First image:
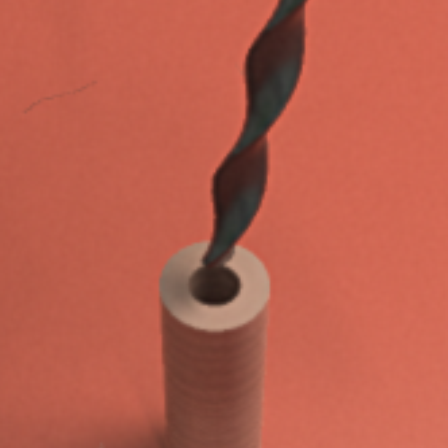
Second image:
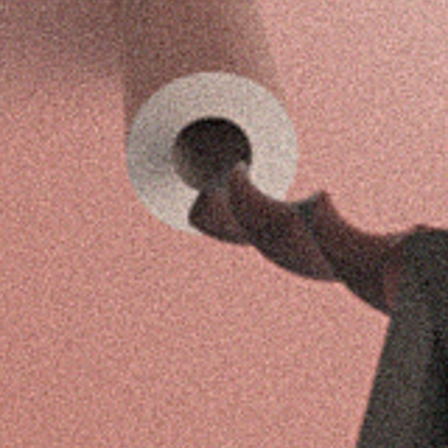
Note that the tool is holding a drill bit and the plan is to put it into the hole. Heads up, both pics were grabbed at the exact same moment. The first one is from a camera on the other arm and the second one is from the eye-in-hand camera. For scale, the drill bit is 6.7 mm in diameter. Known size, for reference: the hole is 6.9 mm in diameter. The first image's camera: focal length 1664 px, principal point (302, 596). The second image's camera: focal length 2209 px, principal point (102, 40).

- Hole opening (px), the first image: (214, 284)
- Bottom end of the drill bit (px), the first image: (218, 256)
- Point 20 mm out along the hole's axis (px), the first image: (215, 182)
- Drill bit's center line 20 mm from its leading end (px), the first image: (257, 119)
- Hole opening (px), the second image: (211, 155)
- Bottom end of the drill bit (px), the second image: (218, 197)
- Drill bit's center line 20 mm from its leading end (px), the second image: (314, 233)
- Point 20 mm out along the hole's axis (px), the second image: (225, 242)
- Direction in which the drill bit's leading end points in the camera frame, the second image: [-0.30, -0.07, 0.95]
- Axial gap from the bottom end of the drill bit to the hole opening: 7 mm
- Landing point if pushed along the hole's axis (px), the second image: (213, 167)
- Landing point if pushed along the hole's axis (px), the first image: (217, 291)
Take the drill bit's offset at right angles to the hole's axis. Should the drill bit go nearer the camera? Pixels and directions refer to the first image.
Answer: No
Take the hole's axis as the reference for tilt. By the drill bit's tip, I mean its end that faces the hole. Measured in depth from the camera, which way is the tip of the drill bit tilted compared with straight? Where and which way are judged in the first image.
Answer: Toward the camera
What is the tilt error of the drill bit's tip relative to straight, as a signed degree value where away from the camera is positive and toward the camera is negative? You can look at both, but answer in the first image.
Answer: -16°
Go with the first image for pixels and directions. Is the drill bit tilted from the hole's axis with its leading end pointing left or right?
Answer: Left
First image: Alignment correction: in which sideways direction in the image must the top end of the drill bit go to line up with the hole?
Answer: Left
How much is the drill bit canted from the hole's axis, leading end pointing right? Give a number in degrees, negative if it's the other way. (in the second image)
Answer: -19
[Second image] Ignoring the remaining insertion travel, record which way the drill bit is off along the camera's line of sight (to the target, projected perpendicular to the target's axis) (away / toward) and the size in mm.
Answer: Away, 1 mm
